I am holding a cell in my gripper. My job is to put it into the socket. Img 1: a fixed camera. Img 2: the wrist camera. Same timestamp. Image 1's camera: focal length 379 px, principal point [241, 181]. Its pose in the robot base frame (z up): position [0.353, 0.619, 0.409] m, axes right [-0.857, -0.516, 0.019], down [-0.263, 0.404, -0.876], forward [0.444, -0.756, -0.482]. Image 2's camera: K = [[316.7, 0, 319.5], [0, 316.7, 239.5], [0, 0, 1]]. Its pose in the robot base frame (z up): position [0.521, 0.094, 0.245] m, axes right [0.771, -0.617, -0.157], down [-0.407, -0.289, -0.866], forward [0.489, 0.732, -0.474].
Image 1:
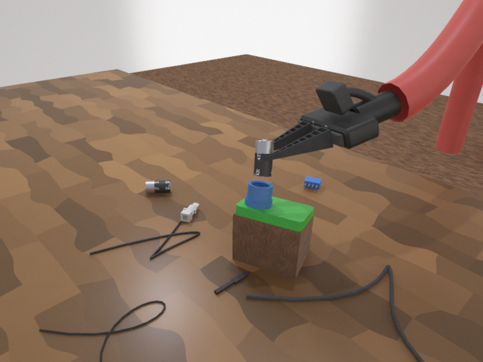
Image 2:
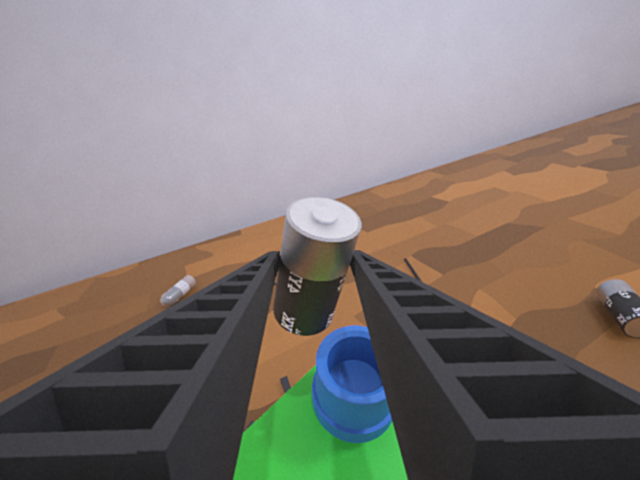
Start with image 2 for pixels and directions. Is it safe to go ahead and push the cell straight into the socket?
No. Tilt the cell's tail end 10 degrees left, pivoting on its tip. Shift the cell 25.3 mm right and 9.3 mm towards the camera. Then push it straight in.
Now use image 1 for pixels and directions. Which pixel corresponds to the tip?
[262, 175]
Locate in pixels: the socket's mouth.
[260, 183]
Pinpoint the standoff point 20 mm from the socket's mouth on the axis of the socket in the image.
[262, 171]
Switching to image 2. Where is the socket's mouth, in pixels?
[358, 360]
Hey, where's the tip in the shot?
[303, 310]
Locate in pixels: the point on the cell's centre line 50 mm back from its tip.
[324, 216]
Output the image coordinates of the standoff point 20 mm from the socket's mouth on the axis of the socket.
[362, 332]
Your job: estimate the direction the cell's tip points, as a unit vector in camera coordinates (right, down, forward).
[-0.18, 0.77, 0.61]
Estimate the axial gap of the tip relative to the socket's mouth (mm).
20.9 mm
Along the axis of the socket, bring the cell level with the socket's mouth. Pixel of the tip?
[304, 339]
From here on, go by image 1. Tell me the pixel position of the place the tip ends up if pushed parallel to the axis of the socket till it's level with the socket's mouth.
[260, 189]
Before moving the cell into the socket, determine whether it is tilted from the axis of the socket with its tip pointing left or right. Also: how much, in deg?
Right, 4 degrees
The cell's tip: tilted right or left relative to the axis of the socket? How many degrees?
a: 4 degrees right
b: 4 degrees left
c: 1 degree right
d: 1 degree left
a
